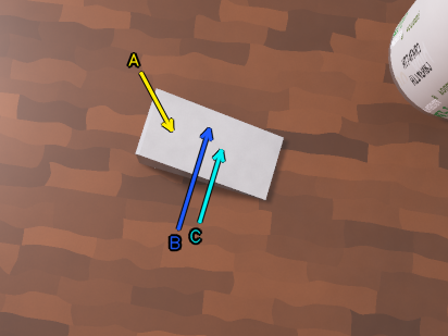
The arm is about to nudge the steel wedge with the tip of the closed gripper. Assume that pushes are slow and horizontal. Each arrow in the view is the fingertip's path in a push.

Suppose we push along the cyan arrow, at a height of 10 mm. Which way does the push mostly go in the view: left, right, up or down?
up

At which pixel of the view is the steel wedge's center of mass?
[194, 142]

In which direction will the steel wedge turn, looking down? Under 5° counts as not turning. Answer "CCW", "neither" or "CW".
CCW
